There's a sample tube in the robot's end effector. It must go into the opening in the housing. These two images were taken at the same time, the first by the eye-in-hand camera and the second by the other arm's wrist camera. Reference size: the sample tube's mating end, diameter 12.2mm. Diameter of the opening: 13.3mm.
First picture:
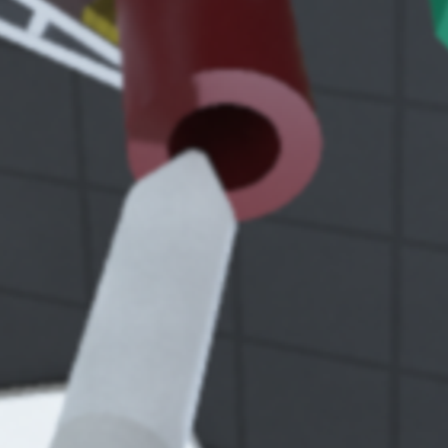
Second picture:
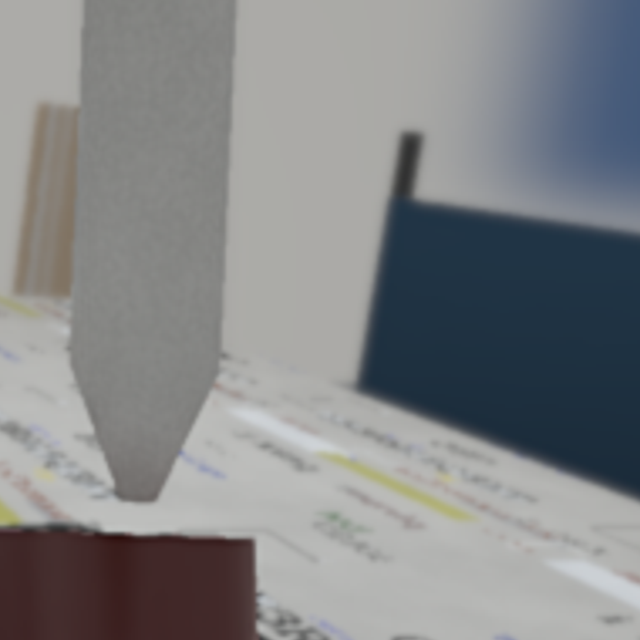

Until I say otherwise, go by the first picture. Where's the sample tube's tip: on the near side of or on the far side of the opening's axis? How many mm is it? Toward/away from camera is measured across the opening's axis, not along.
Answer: 0.7 mm to the near side

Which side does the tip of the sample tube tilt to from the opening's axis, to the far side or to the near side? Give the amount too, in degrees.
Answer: 7.1 deg to the far side

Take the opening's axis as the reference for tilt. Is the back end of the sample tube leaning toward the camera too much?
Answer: Yes

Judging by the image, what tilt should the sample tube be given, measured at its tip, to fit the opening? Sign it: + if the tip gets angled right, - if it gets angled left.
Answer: -12.5°

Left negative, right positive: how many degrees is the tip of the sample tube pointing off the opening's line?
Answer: 12.5°

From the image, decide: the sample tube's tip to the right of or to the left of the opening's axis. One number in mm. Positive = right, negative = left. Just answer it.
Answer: -3.6

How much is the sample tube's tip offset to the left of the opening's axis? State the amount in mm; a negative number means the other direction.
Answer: 3.6

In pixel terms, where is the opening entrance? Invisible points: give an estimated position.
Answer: (224, 148)

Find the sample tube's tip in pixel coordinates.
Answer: (194, 162)

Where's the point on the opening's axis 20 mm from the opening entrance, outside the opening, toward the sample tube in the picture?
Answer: (242, 267)

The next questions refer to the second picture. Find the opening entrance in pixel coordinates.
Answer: (116, 533)

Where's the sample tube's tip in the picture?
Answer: (138, 499)

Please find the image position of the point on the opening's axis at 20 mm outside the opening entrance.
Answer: (114, 300)

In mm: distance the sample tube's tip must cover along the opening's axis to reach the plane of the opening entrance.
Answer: 2.8 mm

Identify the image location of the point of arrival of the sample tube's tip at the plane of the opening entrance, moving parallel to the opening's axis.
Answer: (138, 534)

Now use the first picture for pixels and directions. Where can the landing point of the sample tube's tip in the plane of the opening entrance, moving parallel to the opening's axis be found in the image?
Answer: (192, 146)

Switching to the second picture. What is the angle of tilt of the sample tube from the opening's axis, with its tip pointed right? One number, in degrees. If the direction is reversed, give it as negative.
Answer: -2.8

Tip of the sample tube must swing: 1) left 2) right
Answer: 2

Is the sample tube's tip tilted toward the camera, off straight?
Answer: No.

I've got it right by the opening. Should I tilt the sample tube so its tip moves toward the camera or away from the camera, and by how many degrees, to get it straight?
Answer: Tip toward the camera, 14.1°
